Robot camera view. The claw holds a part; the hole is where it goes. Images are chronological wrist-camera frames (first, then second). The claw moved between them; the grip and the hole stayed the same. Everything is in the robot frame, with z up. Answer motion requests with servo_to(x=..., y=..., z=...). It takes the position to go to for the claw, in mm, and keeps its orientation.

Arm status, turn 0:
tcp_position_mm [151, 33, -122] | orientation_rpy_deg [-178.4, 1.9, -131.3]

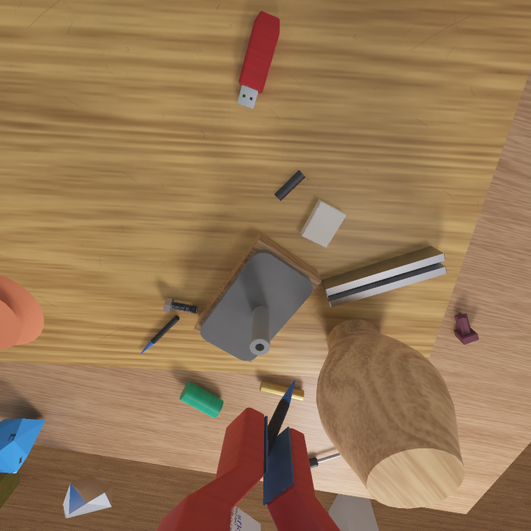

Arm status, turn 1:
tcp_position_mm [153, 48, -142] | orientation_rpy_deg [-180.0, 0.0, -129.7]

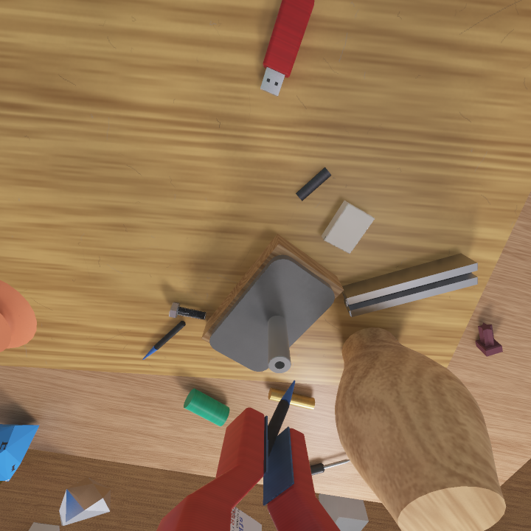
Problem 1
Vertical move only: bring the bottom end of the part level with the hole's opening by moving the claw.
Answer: servo_to(x=153, y=48, z=-157)
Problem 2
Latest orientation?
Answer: [-180.0, 0.0, -129.7]
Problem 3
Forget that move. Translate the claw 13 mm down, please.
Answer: servo_to(x=153, y=48, z=-155)
